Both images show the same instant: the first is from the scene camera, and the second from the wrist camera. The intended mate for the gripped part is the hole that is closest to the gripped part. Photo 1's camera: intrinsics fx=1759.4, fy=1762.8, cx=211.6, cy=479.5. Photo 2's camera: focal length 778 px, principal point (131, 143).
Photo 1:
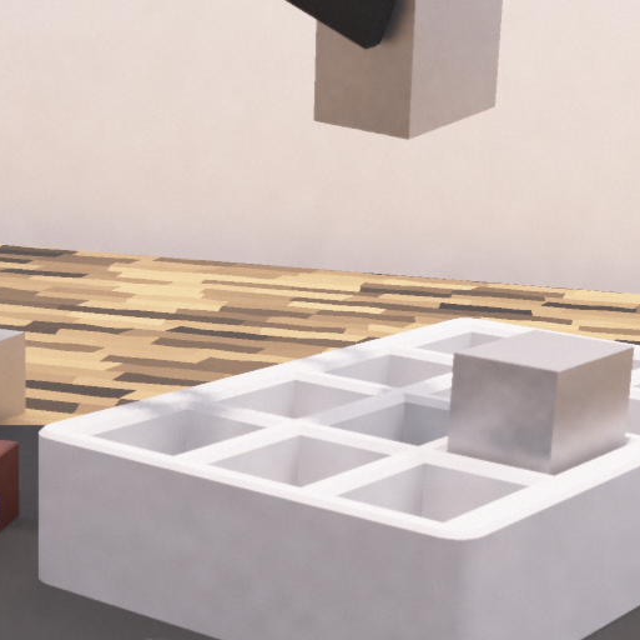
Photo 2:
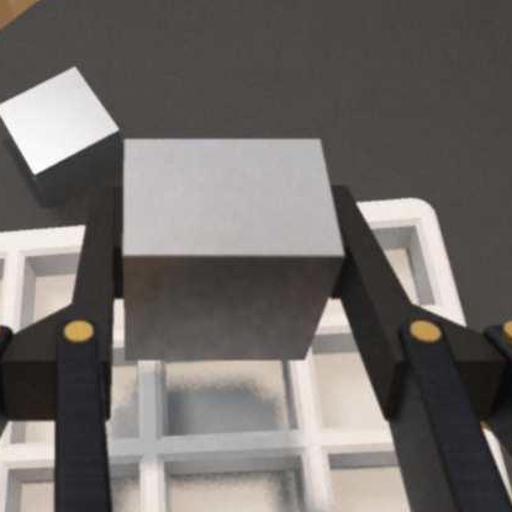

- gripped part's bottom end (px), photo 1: (405, 114)
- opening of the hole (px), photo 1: (410, 417)
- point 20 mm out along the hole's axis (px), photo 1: (414, 345)
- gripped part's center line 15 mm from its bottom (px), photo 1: (408, 56)
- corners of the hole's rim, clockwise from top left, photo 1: (317, 422), (405, 394), (500, 413), (415, 443)
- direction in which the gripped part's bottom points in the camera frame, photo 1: [0.00, 0.90, 0.44]
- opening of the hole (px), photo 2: (225, 383)
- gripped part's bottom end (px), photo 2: (210, 304)
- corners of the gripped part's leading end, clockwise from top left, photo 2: (125, 253), (288, 253), (304, 361), (124, 361)
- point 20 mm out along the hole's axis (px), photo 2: (222, 362)
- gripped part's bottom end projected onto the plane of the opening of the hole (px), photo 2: (227, 405)
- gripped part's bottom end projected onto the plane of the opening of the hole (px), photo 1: (388, 413)

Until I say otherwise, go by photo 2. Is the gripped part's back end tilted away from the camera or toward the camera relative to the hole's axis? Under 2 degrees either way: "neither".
away

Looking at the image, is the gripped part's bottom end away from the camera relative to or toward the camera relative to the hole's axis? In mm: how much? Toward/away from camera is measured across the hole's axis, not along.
toward, 7.2 mm

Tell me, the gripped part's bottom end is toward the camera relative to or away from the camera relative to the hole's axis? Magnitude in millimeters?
toward, 7.2 mm

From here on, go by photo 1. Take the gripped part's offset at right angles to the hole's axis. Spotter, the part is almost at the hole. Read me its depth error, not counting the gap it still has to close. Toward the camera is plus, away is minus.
-3.9 mm

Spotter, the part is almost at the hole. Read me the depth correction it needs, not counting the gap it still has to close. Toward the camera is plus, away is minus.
+3.9 mm

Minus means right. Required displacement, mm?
-6.0 mm

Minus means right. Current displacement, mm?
6.0 mm

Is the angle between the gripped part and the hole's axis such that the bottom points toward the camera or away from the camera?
away
